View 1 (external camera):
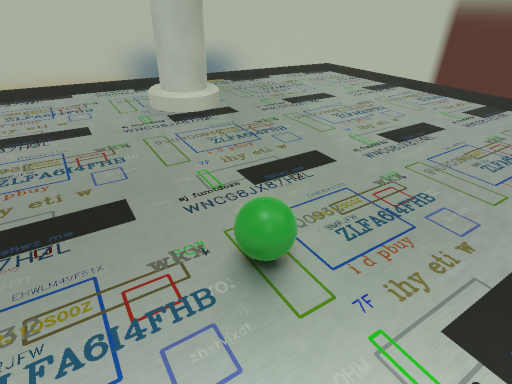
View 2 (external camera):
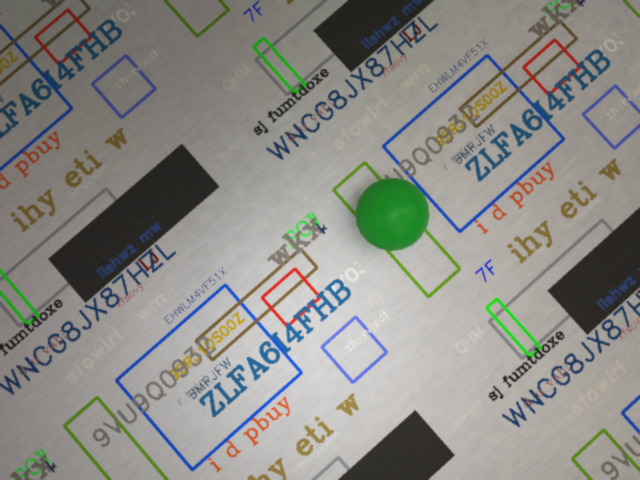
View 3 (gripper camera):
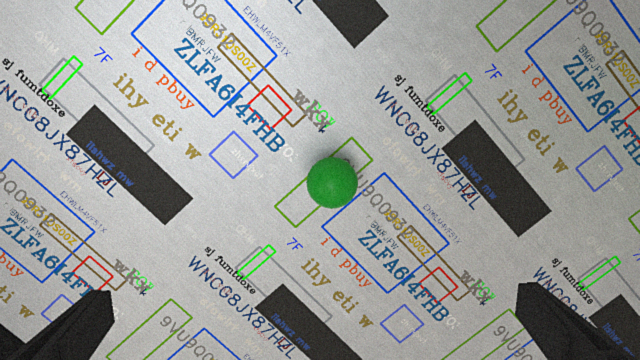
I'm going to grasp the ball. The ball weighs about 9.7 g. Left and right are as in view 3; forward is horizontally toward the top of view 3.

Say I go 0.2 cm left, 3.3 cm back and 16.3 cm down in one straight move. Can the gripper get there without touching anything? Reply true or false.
true
